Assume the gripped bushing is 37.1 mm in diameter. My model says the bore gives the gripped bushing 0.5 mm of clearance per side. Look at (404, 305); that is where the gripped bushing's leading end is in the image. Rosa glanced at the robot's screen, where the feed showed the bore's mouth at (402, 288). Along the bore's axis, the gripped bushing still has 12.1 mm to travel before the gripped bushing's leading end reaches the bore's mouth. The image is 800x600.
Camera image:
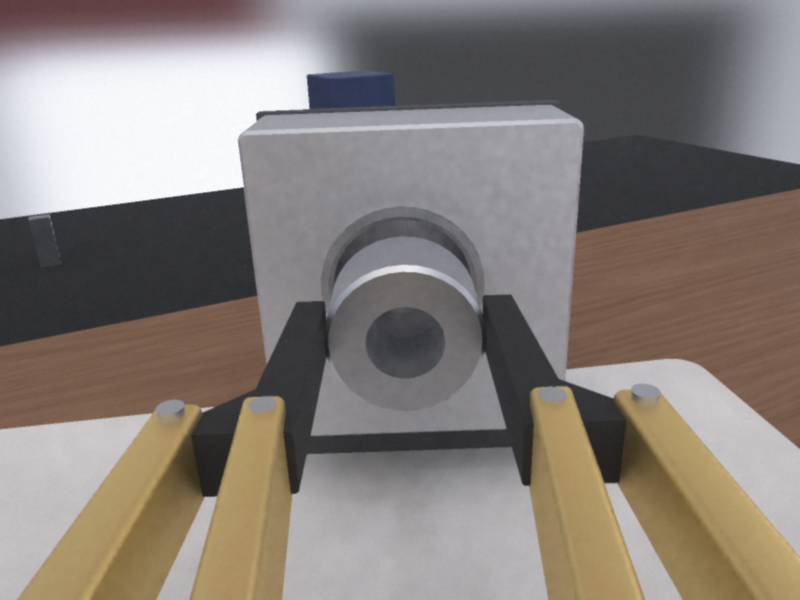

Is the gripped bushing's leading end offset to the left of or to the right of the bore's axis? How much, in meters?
0.000 m
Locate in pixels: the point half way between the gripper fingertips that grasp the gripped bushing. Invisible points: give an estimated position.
(404, 321)
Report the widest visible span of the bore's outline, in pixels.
138 px
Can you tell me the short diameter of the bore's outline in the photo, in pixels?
128 px
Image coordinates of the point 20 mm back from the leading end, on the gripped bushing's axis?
(405, 340)
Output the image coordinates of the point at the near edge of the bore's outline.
(400, 221)
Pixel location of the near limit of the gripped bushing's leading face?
(401, 236)
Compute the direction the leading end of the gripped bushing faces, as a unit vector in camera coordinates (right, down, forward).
[-0.01, -0.39, 0.92]
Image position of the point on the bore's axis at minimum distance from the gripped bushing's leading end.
(403, 306)
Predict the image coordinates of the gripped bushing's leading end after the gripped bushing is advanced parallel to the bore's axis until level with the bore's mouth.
(403, 287)
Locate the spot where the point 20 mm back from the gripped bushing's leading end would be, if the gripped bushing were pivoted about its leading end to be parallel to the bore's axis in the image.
(405, 340)
